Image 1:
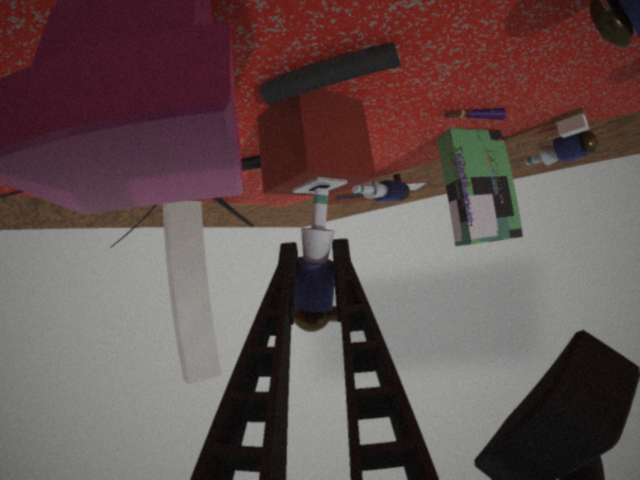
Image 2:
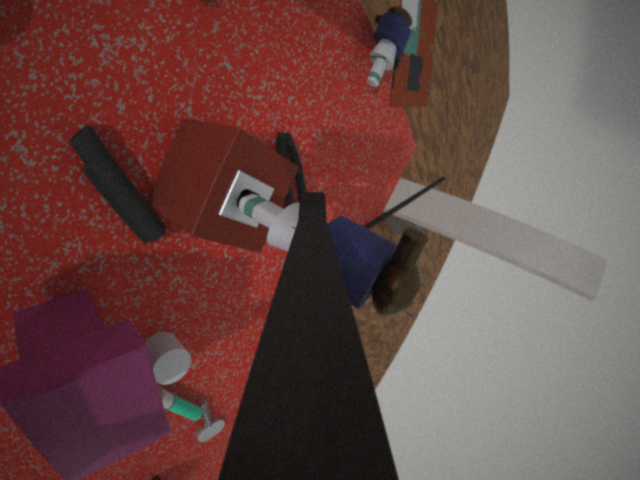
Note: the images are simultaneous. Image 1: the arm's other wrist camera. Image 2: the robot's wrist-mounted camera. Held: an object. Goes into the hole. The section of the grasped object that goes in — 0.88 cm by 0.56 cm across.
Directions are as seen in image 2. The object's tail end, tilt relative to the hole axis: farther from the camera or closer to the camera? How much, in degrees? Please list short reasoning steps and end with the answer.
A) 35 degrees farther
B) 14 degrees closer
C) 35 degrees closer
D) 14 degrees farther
If it were straight, the object would be seen about 43° from end-on
It's seen about 57° from end-on
Its tail end leans 57 - 43 = 14° farther from the camera, so its leading end points closer to the camera
So: D
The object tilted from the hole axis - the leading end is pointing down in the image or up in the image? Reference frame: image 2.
Up
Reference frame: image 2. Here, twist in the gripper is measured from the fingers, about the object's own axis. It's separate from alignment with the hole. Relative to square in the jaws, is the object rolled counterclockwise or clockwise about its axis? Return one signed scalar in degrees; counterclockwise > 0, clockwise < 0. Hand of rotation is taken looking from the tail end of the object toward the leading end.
-12
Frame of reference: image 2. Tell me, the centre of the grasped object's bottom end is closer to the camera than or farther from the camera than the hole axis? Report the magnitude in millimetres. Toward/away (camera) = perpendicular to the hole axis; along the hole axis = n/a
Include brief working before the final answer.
Image 2: leading end at (246, 201), hole at (248, 200)
Image 1: leading end at (321, 189), hole at (319, 188)
Let g be the gap along the axis, d the offset away from image 2's camera, and s the offset downward in image 2
s ≈ 0.6 mm
In image 2 it looks -0.7 mm out along the axis: 0.68 g + 0.73 d = -0.7
In image 1 it looks 0.5 mm out along the axis: 0.97 g + 0.18 d - 0.15 s = 0.5
Solving: g = 1.0 mm, d = -1.8 mm
So: Closer, 1.8 mm
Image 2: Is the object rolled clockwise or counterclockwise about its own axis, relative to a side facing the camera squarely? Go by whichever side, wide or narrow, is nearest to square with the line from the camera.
Counterclockwise
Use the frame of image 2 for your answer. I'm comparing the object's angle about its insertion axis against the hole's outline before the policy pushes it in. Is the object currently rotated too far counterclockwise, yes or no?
Yes.
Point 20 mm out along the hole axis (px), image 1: (324, 232)
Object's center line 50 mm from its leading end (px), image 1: (311, 300)
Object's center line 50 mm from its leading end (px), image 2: (374, 273)
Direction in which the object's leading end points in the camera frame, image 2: [-0.82, -0.46, 0.32]
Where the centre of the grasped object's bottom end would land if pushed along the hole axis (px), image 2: (244, 200)
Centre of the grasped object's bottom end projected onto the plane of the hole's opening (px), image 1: (321, 186)
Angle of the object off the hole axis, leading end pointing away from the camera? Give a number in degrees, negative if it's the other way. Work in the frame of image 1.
-8
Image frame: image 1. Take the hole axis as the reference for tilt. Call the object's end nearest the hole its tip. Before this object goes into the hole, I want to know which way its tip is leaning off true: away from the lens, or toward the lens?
Toward the lens
